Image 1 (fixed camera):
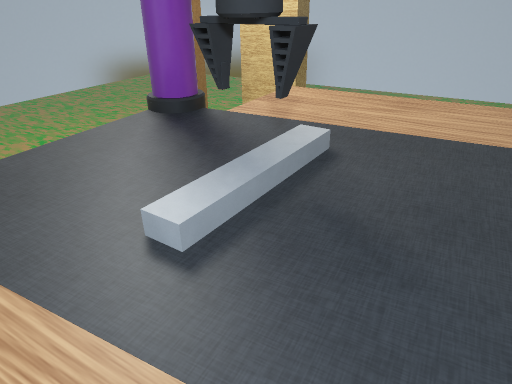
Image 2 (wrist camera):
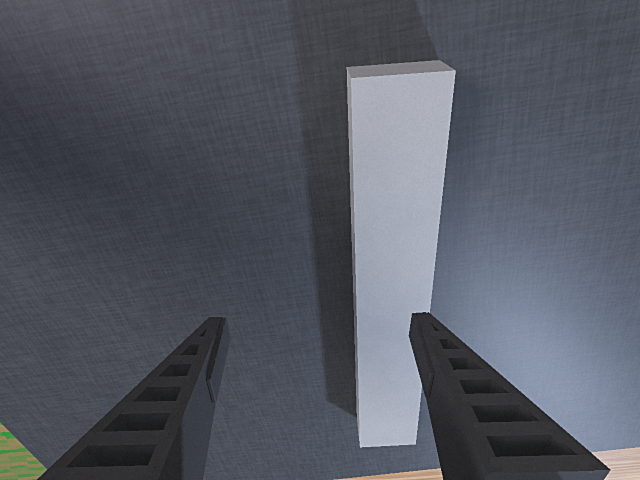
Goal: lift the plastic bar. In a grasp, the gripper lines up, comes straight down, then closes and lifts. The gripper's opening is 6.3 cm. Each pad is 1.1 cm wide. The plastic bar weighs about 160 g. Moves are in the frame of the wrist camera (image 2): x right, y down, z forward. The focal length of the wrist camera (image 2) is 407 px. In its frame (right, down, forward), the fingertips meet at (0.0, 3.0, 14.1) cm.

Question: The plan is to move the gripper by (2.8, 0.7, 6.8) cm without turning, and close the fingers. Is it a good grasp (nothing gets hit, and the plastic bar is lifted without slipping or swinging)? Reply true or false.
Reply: true

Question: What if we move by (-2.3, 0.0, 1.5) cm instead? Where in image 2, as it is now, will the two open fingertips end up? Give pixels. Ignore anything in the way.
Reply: (178, 320) and (342, 316)

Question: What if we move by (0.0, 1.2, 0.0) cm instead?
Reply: (228, 361) and (409, 357)
